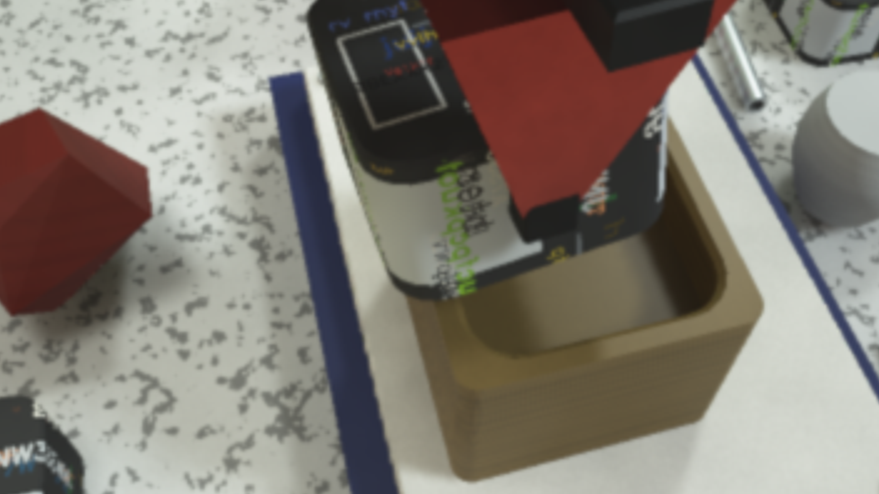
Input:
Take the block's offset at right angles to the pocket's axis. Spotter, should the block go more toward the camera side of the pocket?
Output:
No
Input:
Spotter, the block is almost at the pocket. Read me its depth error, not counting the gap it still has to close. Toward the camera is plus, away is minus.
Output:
+4 mm
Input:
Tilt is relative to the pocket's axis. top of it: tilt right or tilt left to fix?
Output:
right
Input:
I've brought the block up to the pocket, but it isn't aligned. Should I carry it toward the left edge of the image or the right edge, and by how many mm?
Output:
The right edge, 12 mm
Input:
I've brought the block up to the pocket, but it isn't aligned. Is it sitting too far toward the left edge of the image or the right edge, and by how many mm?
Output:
The left edge, 12 mm
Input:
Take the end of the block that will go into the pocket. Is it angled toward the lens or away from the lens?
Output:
Toward the lens
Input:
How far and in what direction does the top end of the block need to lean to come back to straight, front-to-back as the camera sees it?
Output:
7.0° toward the camera
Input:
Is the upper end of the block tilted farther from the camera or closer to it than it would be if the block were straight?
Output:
farther
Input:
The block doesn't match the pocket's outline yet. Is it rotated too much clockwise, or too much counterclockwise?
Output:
It's rotated too much counterclockwise.
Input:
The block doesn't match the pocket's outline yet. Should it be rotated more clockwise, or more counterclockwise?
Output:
It should be rotated more clockwise.
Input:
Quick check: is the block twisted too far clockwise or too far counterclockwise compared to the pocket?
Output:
counterclockwise
